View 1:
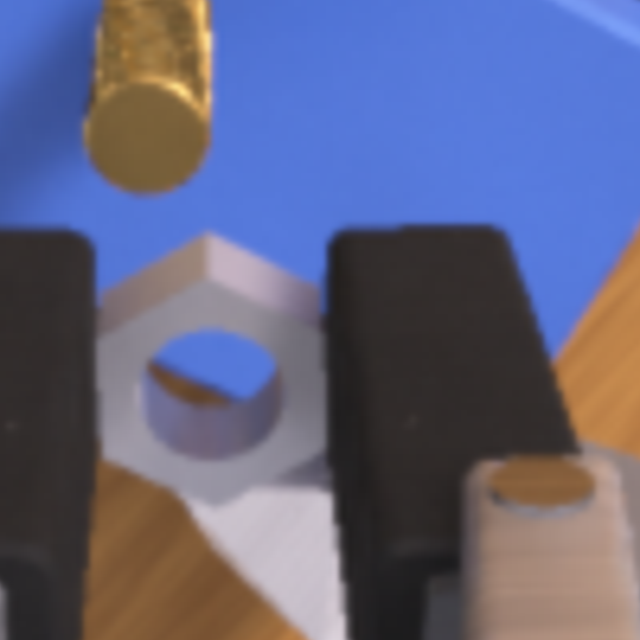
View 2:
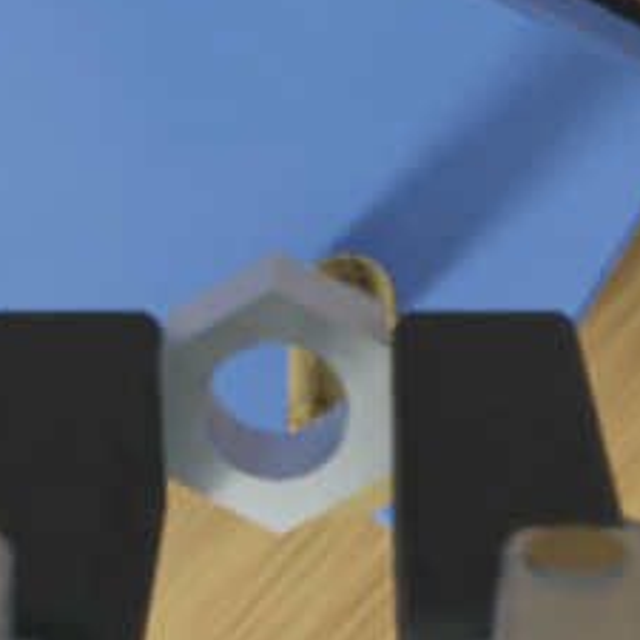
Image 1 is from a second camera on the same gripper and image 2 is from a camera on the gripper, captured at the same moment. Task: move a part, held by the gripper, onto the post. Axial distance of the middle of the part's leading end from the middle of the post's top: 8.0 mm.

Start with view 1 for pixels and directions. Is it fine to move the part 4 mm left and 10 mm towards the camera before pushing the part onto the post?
Yes. It's already straight, so go ahead.

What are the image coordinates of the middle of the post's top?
[146, 138]

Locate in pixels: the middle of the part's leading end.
[211, 344]

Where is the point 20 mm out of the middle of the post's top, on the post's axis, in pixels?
[137, 268]

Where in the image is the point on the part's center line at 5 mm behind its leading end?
[211, 382]

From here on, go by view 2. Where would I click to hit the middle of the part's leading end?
[280, 366]

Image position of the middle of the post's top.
[345, 467]

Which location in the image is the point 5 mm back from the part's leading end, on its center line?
[277, 400]

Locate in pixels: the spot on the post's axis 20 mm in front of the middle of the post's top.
[344, 623]

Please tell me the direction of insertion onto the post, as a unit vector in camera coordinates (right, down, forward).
[0.00, -0.23, 0.97]

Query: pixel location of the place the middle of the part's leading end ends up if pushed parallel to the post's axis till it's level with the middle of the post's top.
[283, 316]

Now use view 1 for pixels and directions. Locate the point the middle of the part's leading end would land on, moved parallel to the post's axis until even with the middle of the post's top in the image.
[210, 290]
